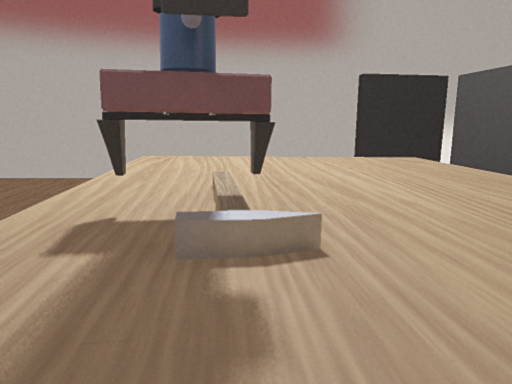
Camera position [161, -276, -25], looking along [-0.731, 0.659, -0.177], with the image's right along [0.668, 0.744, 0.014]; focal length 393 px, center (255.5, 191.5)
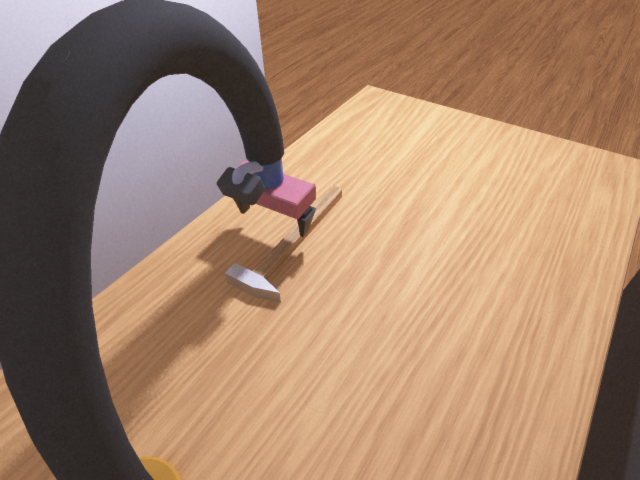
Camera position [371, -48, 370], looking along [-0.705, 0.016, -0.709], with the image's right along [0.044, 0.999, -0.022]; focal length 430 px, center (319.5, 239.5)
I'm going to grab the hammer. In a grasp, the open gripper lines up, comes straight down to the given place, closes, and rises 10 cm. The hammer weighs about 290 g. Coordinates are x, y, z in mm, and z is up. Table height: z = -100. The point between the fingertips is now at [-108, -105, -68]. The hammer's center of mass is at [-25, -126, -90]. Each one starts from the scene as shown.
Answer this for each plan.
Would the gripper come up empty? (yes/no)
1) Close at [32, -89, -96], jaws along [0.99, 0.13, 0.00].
yes
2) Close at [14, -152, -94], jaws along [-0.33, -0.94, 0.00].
yes
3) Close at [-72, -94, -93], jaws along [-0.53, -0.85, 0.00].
no
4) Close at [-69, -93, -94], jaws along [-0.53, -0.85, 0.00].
no
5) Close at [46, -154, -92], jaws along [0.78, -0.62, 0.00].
yes
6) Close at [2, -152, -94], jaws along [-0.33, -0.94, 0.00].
yes
